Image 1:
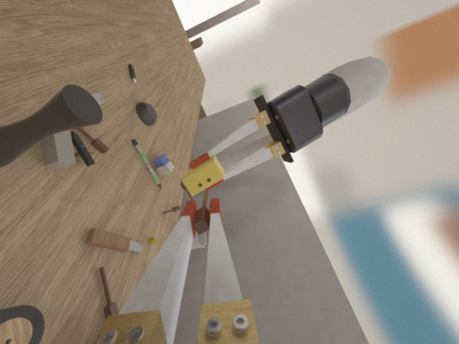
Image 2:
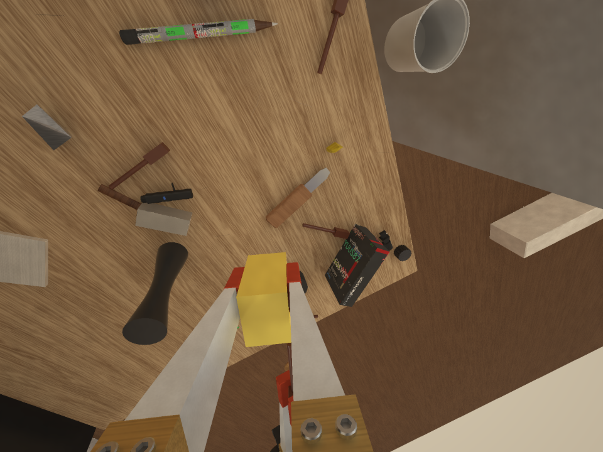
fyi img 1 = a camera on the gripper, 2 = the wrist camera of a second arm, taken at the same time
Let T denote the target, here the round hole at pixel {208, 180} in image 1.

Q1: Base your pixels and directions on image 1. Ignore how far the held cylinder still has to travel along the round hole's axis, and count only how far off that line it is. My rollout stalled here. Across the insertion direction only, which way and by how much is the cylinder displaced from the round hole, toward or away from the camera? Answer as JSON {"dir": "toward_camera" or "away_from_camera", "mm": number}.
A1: {"dir": "away_from_camera", "mm": 7.4}
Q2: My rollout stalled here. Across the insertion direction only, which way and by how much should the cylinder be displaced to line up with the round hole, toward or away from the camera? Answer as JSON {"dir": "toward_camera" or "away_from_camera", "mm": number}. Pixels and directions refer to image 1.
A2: {"dir": "toward_camera", "mm": 7.4}
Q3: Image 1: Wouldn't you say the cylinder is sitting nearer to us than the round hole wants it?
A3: No
